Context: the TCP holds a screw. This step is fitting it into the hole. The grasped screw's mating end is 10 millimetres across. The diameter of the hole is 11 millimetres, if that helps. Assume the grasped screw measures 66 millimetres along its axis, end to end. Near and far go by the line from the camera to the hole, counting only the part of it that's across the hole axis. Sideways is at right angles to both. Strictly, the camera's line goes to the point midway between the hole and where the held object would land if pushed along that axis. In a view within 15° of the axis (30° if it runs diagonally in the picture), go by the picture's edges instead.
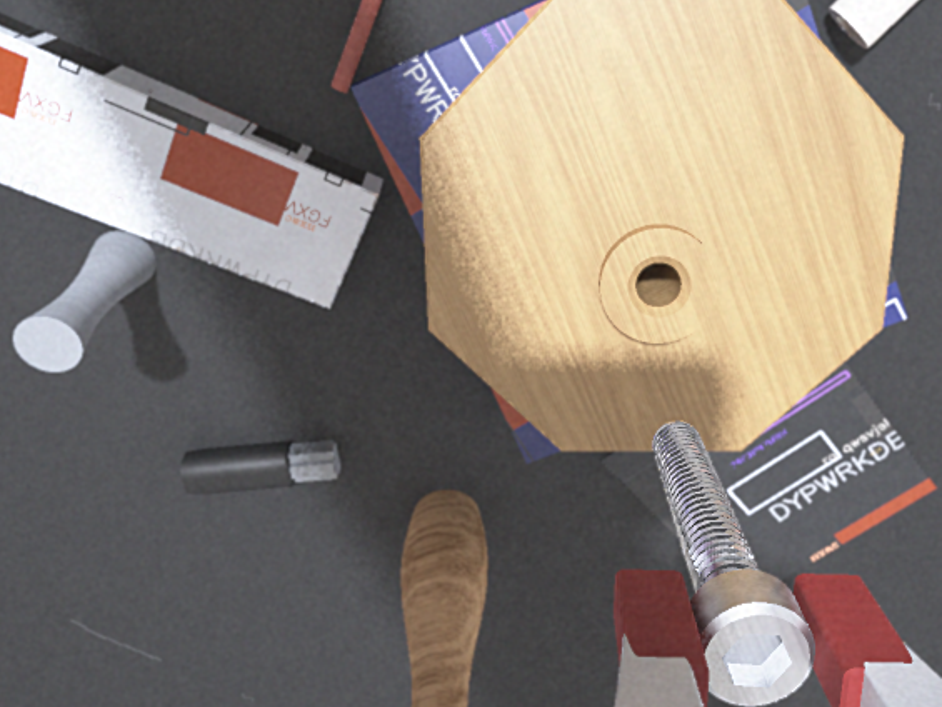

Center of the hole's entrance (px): [659, 286]
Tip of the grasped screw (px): [675, 442]
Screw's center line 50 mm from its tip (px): [729, 587]
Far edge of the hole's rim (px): [667, 307]
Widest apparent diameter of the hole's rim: 47 px
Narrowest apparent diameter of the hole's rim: 44 px
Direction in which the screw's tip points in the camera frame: [-0.01, -0.28, 0.96]
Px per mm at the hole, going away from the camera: 4.1
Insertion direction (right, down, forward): [0.00, -0.28, 0.96]
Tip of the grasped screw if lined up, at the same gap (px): [681, 331]
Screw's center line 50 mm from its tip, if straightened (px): [723, 587]
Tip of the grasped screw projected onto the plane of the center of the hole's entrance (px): [655, 380]

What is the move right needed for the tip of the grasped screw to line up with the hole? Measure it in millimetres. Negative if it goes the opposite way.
9.1

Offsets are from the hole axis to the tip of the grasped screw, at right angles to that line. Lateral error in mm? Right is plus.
-9.1 mm

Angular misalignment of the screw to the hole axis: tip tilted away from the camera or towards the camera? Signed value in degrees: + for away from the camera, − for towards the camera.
0

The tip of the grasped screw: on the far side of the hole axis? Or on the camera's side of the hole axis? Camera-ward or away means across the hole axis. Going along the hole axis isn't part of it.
Far side
